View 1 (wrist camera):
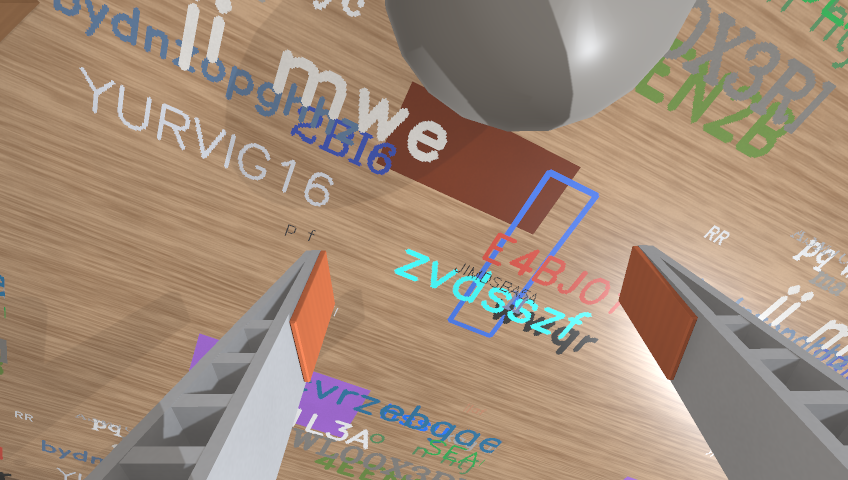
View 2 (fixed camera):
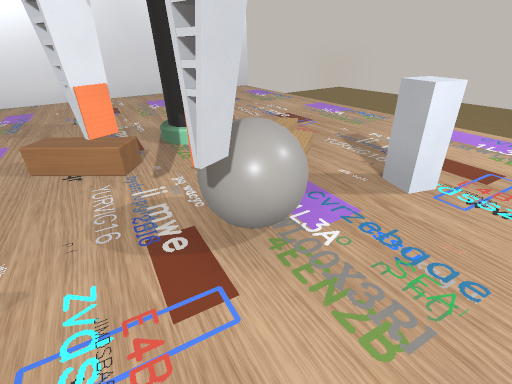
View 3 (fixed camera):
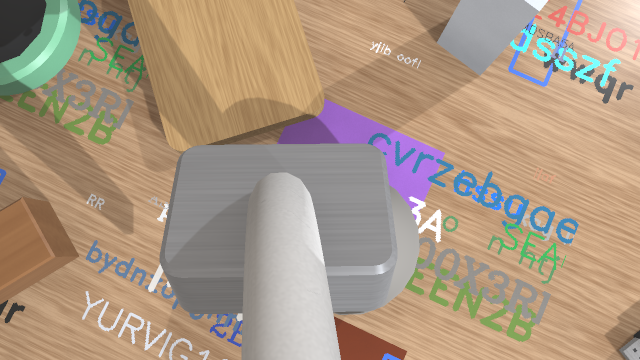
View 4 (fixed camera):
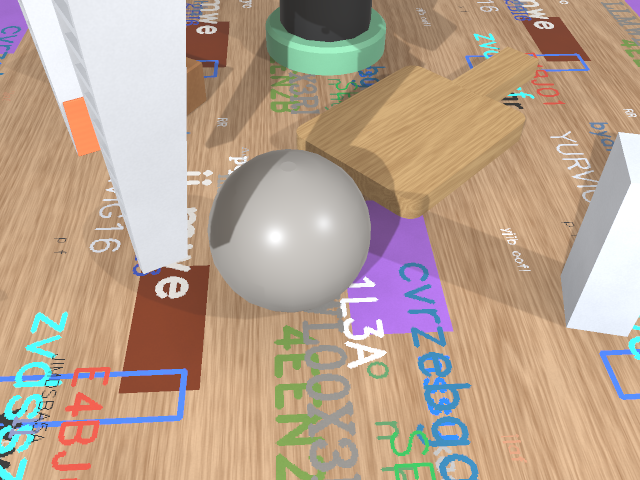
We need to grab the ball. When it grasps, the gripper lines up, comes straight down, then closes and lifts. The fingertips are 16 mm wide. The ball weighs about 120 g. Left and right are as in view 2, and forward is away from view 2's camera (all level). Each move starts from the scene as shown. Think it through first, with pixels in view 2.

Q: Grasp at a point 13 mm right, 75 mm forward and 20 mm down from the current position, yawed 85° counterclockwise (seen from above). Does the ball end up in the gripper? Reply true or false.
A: Open fingertips: [164, 153] and [238, 128]
Their height above the table: 52 mm
Way in: clear.
Between the pads: nothing. They close 5 mm to the side of it.
Answer: false

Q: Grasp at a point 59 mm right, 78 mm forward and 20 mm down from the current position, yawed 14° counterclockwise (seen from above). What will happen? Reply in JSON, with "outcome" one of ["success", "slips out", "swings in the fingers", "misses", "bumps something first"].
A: Open fingertips: [224, 134] and [317, 140]
Their height above the table: 51 mm
Way in: clear.
The fingers overlap it by 10 mm from their tips.
They meet a corner or a slope.
That's too steep for friction to hold.
Answer: {"outcome": "slips out"}
